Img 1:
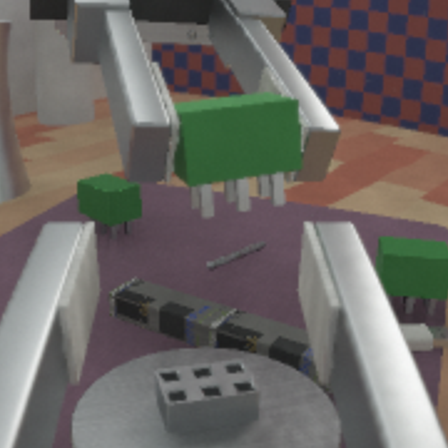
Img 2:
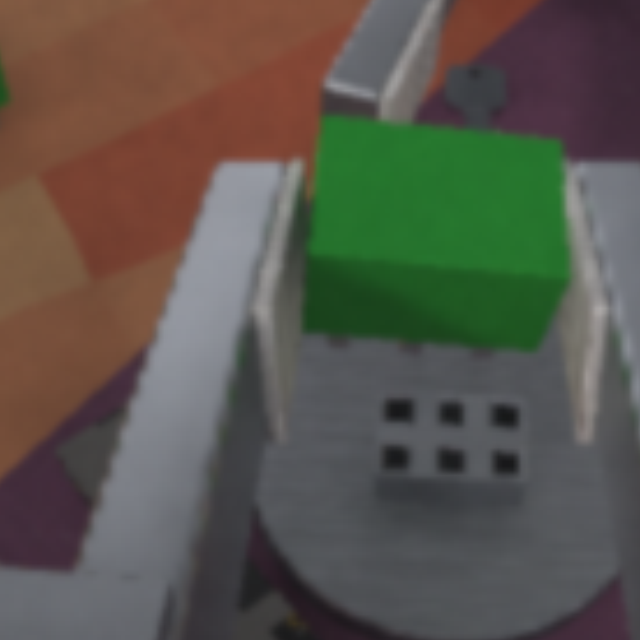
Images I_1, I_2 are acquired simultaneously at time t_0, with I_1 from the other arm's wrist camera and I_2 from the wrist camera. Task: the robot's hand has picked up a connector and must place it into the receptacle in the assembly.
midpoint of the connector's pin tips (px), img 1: [237, 205]
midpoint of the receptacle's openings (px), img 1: [207, 380]
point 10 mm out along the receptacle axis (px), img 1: [207, 356]
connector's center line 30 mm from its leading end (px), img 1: [229, 115]
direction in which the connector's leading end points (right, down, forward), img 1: [0.10, 0.92, 0.38]
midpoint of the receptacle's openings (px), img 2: [452, 434]
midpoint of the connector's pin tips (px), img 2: [410, 313]
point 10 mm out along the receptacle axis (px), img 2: [456, 412]
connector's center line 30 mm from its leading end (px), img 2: [438, 210]
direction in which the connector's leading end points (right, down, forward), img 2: [-0.15, 0.55, 0.82]
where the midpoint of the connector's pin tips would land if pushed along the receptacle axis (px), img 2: [397, 473]
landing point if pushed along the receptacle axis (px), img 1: [230, 361]

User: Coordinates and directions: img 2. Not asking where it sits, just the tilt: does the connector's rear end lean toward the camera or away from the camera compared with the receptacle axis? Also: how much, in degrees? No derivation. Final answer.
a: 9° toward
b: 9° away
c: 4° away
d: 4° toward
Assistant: d

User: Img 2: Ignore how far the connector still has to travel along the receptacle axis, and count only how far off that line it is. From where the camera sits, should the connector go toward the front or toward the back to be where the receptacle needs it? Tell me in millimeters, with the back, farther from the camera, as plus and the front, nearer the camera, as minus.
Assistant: +11 mm

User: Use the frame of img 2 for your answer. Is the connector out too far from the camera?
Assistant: No

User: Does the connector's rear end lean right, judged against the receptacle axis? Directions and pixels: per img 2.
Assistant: yes

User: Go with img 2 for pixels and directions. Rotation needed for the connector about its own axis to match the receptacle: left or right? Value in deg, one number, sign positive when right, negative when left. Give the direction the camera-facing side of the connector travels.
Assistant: -1

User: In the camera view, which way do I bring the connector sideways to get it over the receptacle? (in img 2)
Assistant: To the right

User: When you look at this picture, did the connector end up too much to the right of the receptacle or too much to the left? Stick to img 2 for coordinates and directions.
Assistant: left

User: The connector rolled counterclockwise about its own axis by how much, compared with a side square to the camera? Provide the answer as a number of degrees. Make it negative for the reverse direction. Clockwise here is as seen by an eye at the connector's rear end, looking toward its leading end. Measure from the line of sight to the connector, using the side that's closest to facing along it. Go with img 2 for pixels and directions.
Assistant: 12
